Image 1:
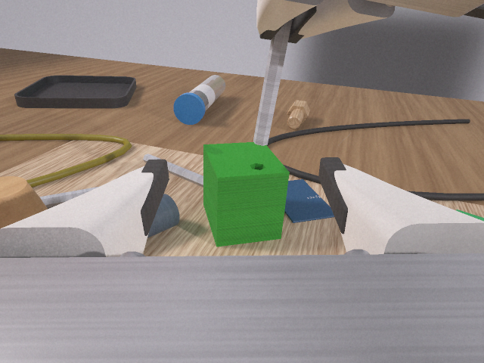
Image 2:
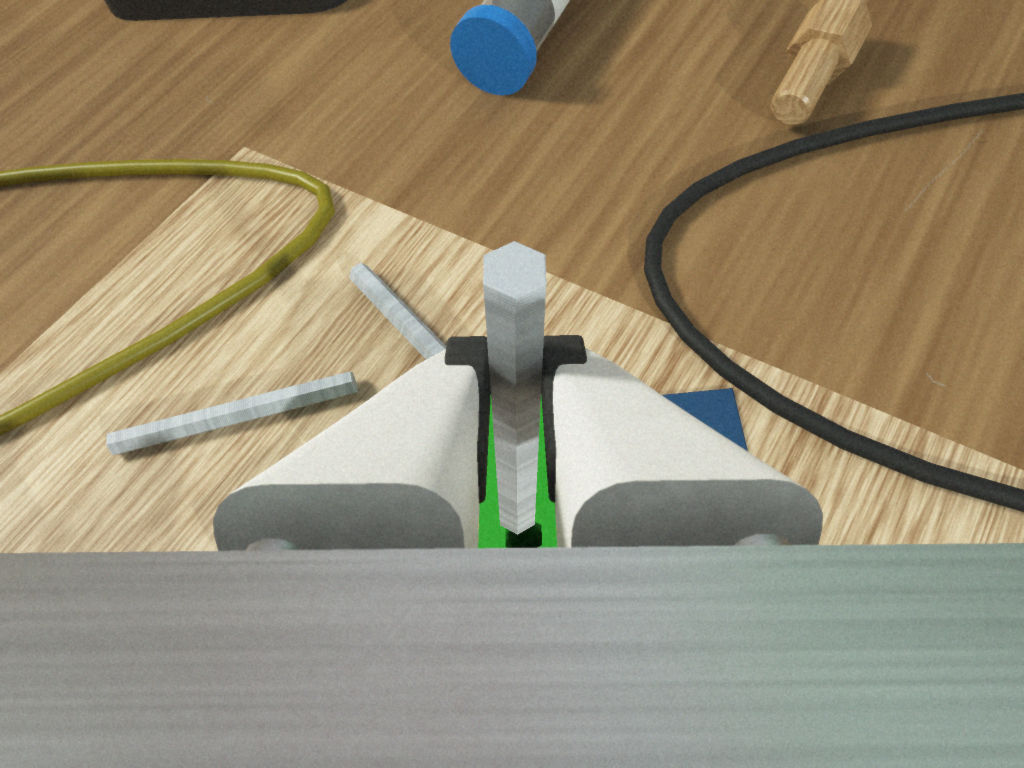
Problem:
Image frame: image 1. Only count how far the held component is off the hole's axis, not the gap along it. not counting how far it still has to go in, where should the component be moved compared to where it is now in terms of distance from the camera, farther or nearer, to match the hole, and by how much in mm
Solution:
farther, 1 mm

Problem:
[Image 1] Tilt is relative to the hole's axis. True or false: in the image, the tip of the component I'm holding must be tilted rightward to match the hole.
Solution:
True

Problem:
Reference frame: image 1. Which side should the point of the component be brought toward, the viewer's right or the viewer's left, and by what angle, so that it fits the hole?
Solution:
The viewer's right, 6°
